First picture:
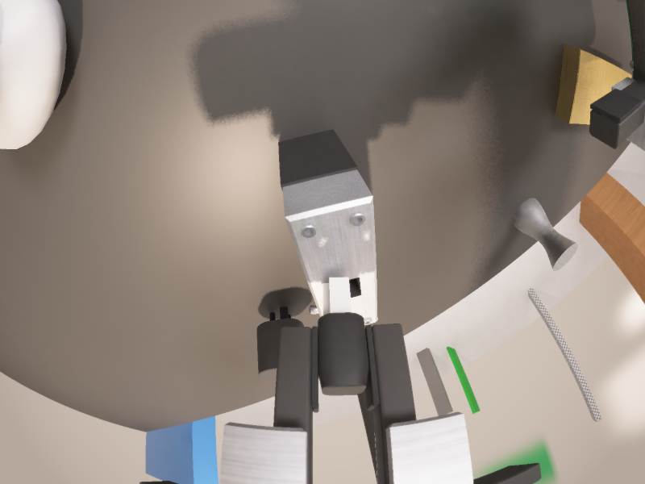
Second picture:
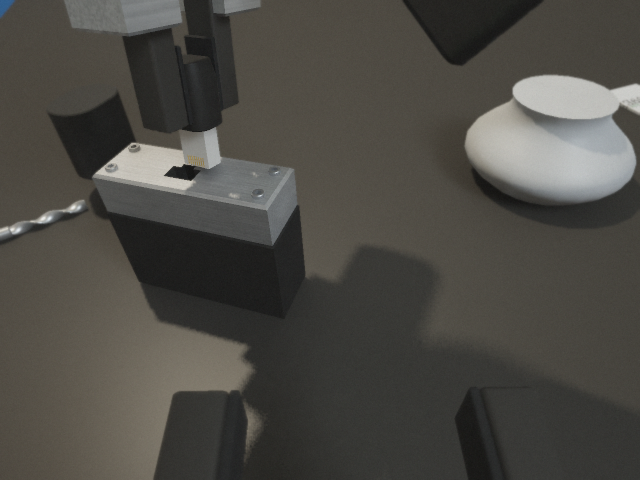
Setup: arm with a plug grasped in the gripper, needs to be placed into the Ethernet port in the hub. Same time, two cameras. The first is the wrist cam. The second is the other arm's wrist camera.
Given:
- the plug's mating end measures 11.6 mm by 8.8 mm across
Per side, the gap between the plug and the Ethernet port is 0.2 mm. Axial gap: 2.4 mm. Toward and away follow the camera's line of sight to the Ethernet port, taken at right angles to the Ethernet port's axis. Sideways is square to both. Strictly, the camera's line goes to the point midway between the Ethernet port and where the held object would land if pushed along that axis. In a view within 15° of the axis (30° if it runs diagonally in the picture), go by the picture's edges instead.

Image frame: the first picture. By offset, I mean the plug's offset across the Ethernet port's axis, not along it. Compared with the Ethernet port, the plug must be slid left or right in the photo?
Right
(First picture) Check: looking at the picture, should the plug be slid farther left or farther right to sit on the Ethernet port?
Farther right
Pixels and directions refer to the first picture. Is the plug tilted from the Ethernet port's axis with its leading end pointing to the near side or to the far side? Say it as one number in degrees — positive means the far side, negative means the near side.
-1
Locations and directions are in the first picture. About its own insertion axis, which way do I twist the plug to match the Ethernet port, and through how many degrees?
Counterclockwise, through 9 degrees.
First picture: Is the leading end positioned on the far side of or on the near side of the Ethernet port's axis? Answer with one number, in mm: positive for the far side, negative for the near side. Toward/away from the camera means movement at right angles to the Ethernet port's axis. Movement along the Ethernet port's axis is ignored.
-7
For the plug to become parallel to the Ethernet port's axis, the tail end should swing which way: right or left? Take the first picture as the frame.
Right
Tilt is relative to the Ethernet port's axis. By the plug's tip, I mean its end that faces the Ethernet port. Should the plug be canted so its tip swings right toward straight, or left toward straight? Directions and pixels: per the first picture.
Left
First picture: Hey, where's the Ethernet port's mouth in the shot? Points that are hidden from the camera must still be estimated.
[351, 288]
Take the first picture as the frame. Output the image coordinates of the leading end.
[338, 286]
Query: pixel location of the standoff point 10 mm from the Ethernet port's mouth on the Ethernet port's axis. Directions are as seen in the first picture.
[358, 310]
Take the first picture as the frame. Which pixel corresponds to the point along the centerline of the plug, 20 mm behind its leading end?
[341, 338]
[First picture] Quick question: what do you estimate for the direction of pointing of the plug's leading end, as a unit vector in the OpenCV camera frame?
[-0.01, -0.71, 0.70]
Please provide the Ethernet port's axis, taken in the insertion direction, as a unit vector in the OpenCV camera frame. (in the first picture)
[-0.16, -0.67, 0.73]
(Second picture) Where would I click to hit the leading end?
[203, 163]
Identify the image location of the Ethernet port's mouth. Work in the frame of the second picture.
[182, 173]
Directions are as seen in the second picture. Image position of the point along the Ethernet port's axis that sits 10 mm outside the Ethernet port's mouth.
[175, 149]
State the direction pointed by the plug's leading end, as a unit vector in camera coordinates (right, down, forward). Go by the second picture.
[0.01, 0.83, 0.56]
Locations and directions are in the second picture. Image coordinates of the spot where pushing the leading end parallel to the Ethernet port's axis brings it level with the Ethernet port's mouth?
[204, 168]
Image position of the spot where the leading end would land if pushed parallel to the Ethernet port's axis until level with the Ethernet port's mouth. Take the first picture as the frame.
[336, 281]
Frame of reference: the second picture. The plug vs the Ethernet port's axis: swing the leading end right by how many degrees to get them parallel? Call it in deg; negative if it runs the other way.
+5
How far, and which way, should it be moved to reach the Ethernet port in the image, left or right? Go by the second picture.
8 mm left
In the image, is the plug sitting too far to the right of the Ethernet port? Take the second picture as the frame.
Yes
